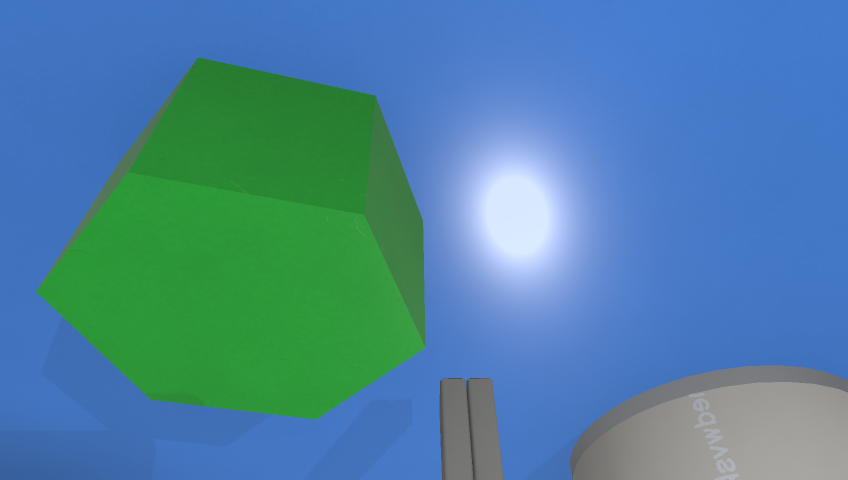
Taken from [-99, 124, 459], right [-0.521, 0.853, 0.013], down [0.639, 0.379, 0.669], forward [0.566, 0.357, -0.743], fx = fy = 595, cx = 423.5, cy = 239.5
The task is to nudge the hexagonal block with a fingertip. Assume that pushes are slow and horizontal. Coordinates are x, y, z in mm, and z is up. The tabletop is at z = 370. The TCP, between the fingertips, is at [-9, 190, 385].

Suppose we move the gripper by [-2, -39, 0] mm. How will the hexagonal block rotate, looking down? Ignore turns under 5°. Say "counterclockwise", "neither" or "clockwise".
clockwise

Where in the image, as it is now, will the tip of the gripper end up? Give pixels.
[304, 328]

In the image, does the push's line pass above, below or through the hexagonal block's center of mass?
Below it
